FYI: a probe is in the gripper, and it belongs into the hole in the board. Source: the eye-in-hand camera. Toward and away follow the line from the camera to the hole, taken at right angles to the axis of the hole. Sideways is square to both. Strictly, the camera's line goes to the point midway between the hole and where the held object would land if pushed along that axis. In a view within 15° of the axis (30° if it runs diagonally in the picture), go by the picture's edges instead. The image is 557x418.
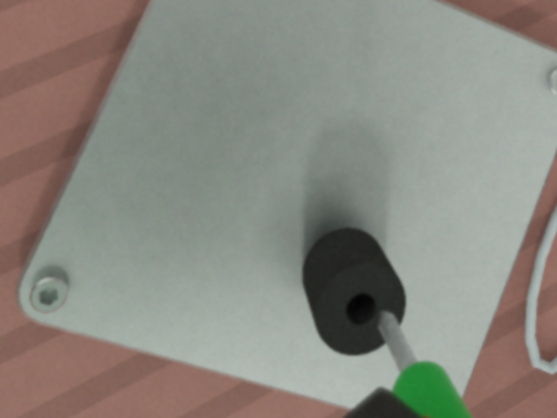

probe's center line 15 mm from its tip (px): (404,357)
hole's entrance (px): (361,309)
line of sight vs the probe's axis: 26.0°
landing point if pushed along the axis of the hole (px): (369,286)
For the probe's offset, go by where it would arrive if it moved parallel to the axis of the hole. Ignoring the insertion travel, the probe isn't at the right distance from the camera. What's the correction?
Move it farther from the camera.
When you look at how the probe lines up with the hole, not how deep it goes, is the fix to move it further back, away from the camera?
Yes
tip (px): (381,310)
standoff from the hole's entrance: 10 mm
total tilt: 0.2°
